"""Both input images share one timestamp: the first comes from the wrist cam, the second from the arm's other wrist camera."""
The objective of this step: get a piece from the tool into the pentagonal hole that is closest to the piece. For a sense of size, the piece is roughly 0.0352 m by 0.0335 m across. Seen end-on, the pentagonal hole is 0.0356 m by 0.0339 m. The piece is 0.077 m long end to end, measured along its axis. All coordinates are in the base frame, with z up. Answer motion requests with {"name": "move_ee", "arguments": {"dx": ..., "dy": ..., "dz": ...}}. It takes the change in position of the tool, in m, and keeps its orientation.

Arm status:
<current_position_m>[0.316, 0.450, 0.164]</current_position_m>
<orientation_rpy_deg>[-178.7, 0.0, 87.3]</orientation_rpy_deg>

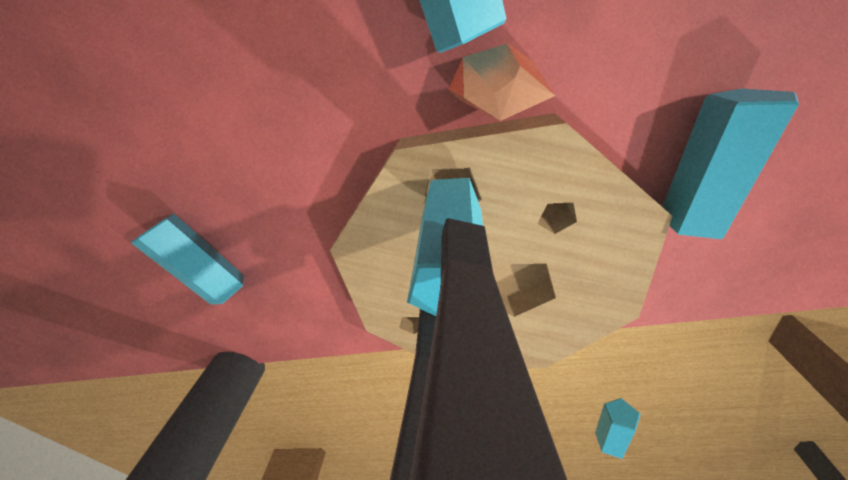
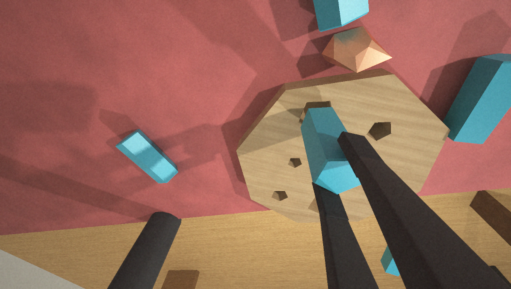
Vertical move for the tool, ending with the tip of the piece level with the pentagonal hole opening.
{"name": "move_ee", "arguments": {"dx": 0.000, "dy": 0.000, "dz": -0.011}}
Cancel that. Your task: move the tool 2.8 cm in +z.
{"name": "move_ee", "arguments": {"dx": 0.000, "dy": 0.000, "dz": 0.028}}
